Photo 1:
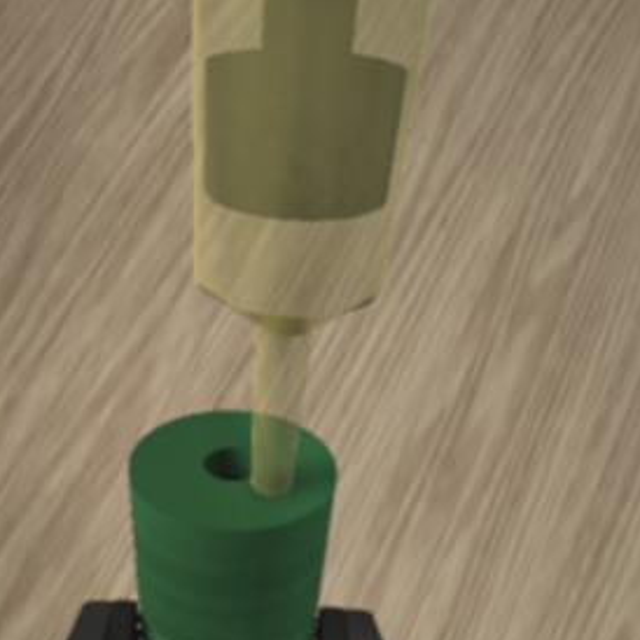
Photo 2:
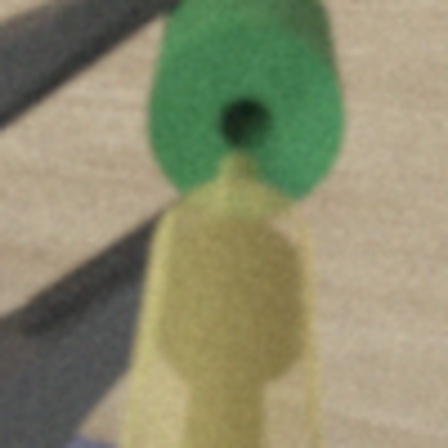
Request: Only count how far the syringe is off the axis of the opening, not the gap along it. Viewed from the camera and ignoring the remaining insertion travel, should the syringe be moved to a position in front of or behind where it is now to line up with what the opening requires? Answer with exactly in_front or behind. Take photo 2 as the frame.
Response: in_front

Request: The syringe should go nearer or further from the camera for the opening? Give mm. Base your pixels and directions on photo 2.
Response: Nearer, 4 mm.
